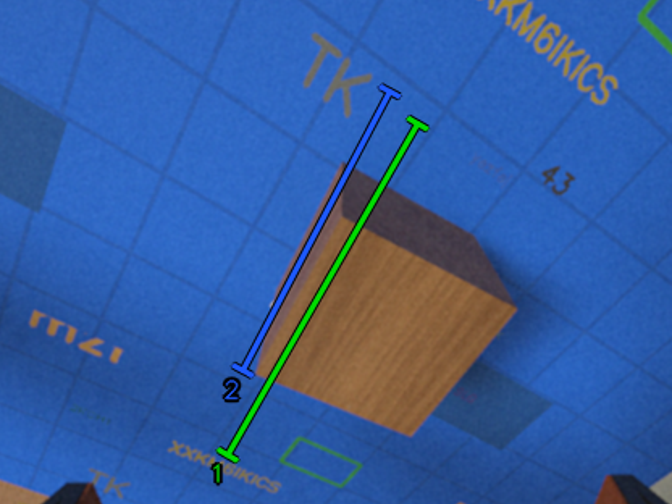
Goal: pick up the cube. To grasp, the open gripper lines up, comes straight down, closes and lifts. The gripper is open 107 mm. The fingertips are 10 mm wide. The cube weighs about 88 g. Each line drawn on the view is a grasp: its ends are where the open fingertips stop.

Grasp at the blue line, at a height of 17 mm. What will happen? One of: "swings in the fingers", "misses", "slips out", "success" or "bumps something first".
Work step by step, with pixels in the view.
Open fingertips: (242, 370) and (389, 91)
Way in: clear.
The fingers overlap it by 36 mm from their tips.
Width at the pads: 52 mm
Once gripped, the pads press on it head-on.
Weight: about 88 g
Center of mass: (376, 297), 26 mm horizontally from the middle of where it's gripped
The pads can hold that.
Answer: success
